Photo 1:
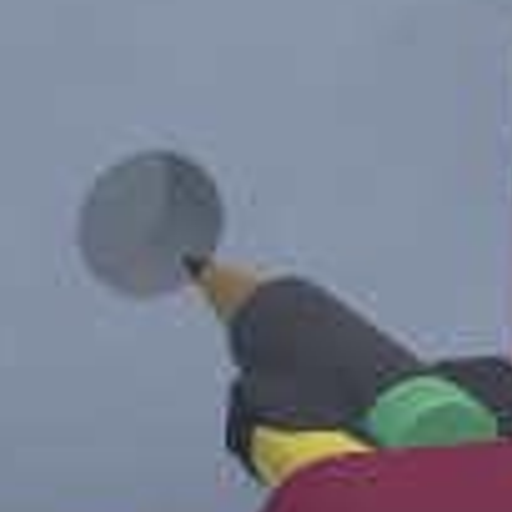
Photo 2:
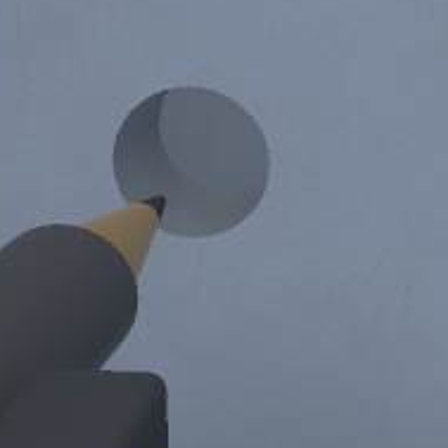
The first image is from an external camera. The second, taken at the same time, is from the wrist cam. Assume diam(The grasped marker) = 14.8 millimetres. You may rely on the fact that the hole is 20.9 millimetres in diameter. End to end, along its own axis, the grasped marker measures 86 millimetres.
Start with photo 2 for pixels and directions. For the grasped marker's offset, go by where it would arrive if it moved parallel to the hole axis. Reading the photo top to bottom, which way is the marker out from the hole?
Toward the bottom
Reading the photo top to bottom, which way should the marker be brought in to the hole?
Toward the top
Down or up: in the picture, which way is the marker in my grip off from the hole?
down
